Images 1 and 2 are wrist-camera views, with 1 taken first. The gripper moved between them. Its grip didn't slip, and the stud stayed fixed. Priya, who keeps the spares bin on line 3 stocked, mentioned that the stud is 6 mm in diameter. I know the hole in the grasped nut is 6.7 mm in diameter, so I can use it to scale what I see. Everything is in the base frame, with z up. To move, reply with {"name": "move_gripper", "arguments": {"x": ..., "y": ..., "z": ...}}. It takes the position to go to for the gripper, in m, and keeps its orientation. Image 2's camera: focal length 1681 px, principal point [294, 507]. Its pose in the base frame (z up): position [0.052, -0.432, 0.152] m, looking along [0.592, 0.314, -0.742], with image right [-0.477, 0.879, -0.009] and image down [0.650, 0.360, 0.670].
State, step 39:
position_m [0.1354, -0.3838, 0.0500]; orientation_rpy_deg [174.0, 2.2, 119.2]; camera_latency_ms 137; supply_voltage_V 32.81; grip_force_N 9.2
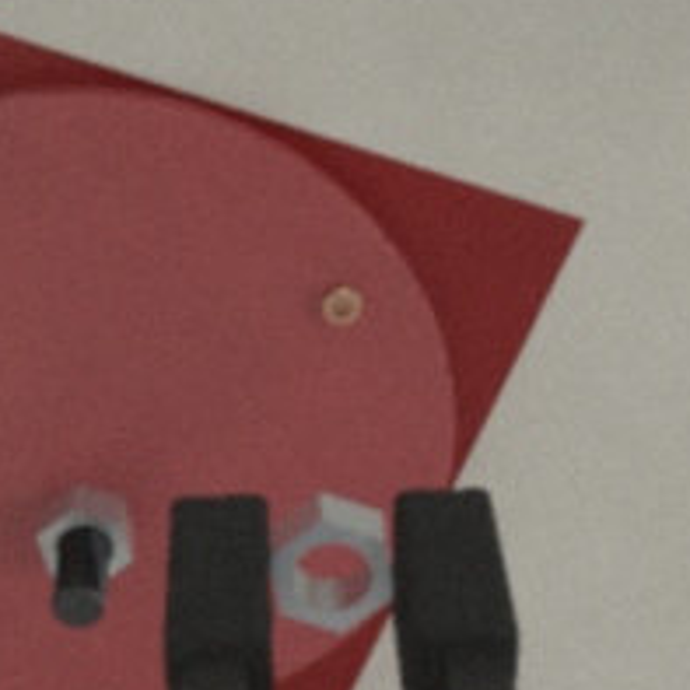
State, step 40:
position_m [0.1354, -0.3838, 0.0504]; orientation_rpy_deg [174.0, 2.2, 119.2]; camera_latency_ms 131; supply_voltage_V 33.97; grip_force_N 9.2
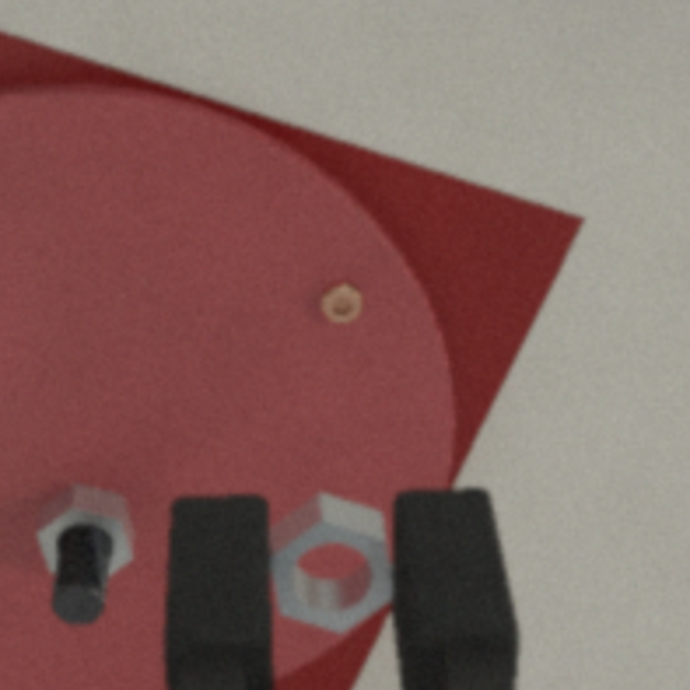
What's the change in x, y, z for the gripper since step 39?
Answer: [0.0000, 0.0000, 0.0004]
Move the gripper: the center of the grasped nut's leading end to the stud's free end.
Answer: {"name": "move_gripper", "arguments": {"x": 0.1754, "y": -0.3924, "z": 0.0272}}
